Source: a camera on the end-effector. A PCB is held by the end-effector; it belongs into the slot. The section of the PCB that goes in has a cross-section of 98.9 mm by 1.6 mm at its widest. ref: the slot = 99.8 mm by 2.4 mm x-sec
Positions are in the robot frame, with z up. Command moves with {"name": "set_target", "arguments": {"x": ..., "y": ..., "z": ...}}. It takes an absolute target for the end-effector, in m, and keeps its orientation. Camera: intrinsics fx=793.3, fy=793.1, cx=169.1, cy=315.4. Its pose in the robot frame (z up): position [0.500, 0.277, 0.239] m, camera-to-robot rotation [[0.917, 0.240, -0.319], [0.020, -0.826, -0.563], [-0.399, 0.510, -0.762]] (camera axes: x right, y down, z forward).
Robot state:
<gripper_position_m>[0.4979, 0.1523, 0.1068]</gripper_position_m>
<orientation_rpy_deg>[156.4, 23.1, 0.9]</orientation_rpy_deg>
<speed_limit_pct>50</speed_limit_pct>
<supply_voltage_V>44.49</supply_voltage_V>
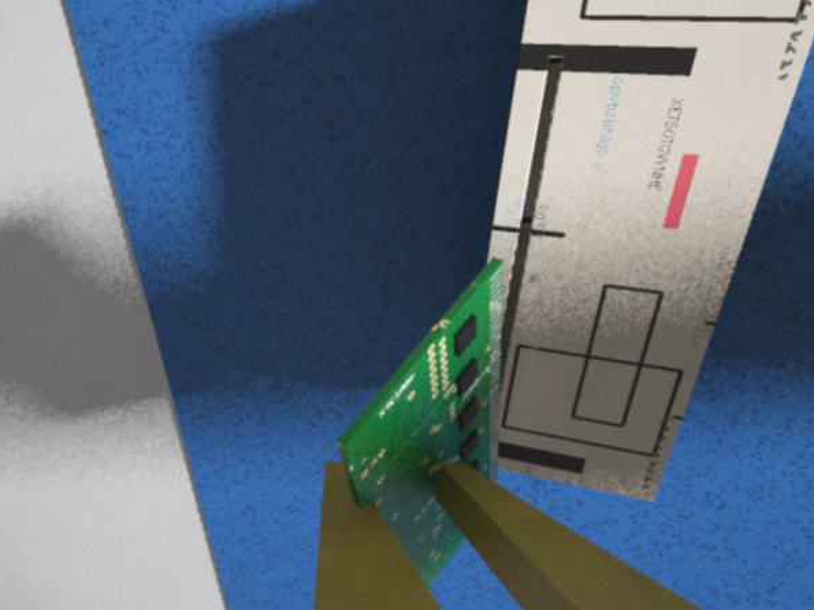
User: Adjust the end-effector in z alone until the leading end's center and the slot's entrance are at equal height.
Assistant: {"name": "set_target", "arguments": {"x": 0.4979, "y": 0.1523, "z": 0.0841}}

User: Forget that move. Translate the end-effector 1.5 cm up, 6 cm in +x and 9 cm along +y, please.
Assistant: {"name": "set_target", "arguments": {"x": 0.5579, "y": 0.2423, "z": 0.1218}}
